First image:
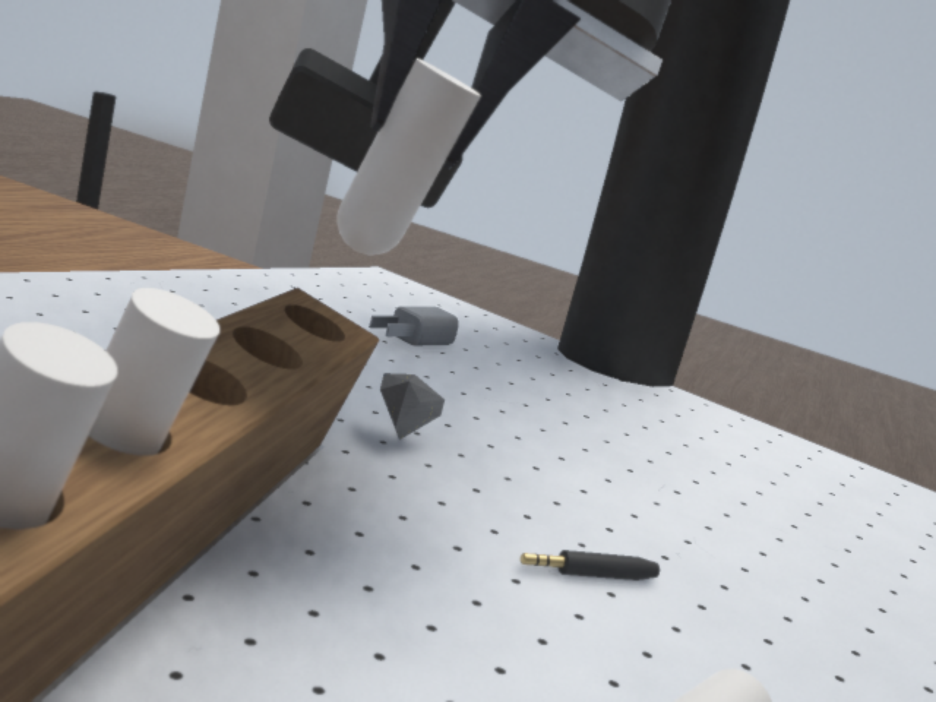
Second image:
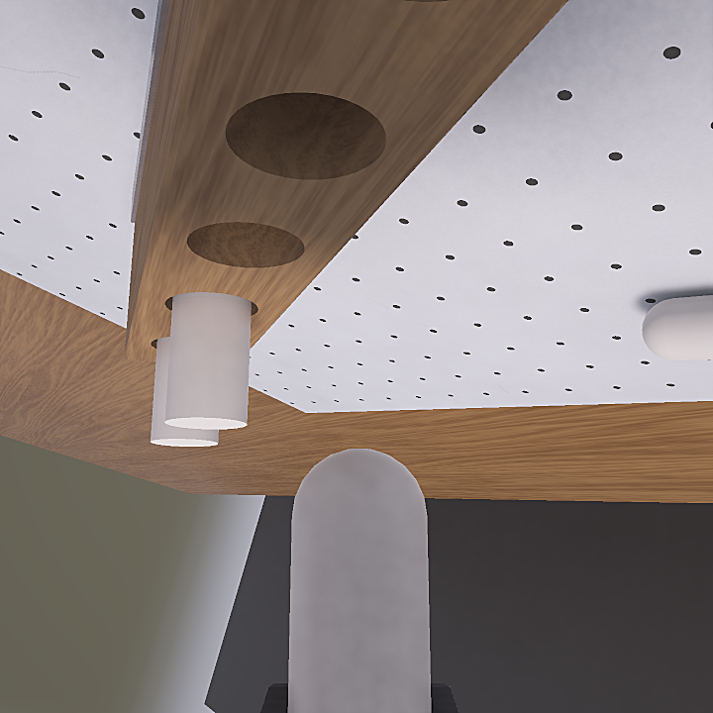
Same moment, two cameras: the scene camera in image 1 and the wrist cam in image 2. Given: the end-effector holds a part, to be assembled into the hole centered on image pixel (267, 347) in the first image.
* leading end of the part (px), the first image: (356, 249)
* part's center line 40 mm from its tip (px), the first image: (429, 112)
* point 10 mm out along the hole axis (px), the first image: (283, 318)
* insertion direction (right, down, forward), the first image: [-0.49, 0.82, 0.28]
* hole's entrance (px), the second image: (306, 141)
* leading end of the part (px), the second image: (359, 449)
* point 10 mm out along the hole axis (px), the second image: (305, 210)
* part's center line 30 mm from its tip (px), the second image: (359, 685)
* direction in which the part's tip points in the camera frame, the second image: [0.00, -0.97, 0.22]
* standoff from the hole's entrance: 40.0 mm
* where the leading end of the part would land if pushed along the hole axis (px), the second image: (359, 182)
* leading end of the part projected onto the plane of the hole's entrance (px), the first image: (288, 374)

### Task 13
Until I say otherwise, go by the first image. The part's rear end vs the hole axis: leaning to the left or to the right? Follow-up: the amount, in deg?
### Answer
0°

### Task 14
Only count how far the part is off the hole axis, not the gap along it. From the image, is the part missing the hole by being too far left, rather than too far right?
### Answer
No

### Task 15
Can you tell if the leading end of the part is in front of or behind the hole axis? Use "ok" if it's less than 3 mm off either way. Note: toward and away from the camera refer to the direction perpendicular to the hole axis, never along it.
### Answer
in front

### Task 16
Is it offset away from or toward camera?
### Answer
Toward

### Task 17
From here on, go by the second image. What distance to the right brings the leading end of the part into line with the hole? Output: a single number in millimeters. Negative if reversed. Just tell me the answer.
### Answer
-7.5

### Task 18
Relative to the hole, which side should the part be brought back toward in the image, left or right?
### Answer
Left
